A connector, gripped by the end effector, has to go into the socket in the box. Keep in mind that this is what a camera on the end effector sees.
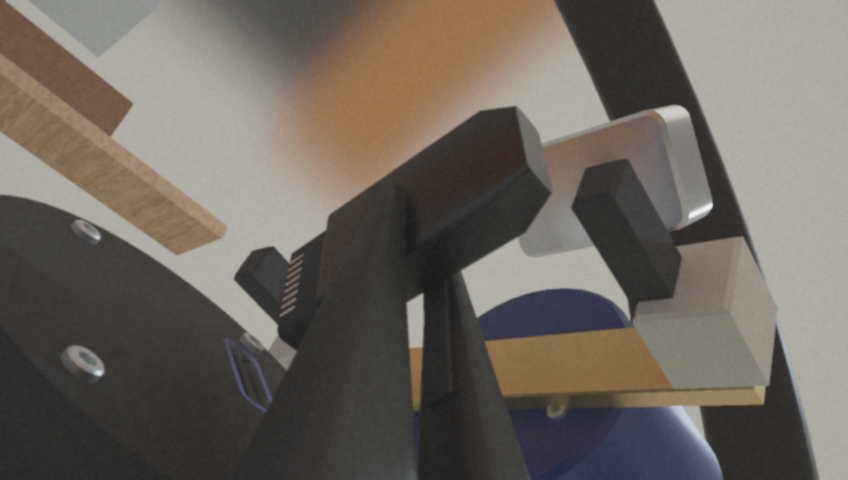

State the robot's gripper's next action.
Tilt the connector's tail end 13.0 degrees left and 25.3 degrees farther from the camera, pivoting on its leading end. Move the connector 2.8 mm right and 6.6 mm farther from the camera. Then guide it straight in.
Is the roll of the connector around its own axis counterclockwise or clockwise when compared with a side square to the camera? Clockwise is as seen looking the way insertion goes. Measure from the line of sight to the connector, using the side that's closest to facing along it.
counterclockwise
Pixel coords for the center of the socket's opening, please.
[249, 375]
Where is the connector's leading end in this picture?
[296, 300]
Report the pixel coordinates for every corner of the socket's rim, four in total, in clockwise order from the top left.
[226, 339], [251, 356], [274, 415], [246, 397]
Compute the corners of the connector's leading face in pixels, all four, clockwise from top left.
[291, 249], [314, 268], [301, 356], [274, 336]
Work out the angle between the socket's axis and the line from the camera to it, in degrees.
74.0 degrees
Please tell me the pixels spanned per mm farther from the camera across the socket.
1.5
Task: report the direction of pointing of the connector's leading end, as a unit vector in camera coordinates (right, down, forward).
[-0.78, 0.49, 0.40]
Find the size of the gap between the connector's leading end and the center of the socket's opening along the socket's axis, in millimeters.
17.6 mm
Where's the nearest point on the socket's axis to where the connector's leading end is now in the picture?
[311, 305]
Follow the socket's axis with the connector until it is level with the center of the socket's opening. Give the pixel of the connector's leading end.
[230, 372]
